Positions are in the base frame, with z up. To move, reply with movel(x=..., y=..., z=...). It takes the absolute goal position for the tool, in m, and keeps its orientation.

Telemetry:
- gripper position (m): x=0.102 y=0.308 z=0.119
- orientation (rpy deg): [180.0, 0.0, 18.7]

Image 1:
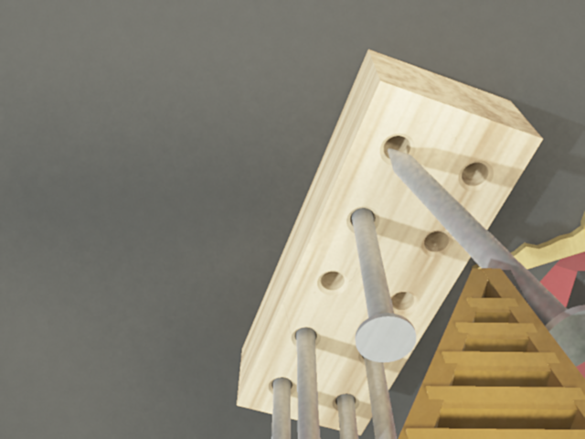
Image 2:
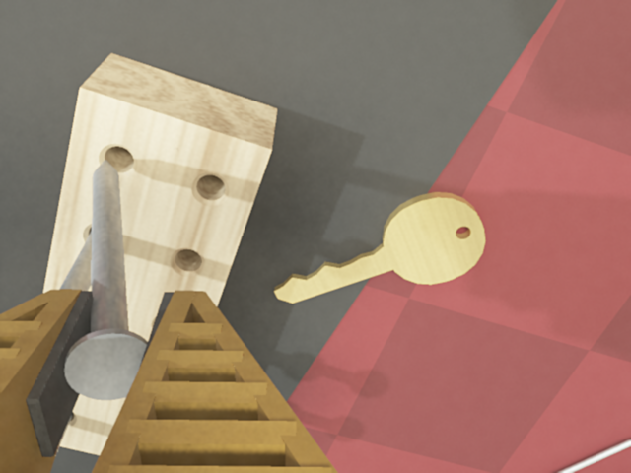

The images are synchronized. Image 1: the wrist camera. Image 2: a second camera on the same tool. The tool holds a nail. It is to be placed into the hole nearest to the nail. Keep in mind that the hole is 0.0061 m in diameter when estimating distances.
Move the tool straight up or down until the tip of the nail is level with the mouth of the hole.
movel(x=0.102, y=0.308, z=0.118)
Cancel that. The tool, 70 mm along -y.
movel(x=0.102, y=0.238, z=0.119)
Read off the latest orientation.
[180.0, 0.0, 18.7]
